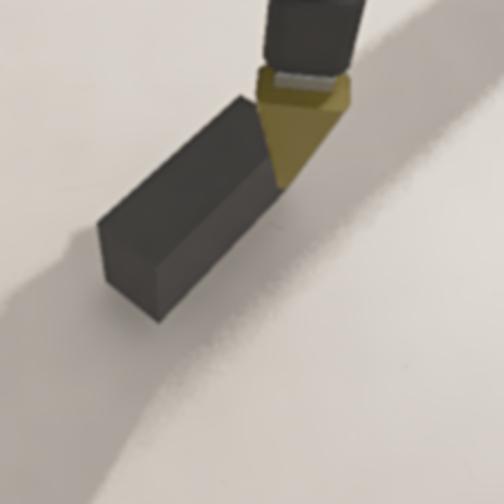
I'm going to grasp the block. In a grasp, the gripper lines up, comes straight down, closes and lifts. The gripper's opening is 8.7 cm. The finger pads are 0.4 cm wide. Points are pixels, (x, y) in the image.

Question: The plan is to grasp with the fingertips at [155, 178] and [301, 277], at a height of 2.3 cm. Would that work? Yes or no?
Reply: Yes
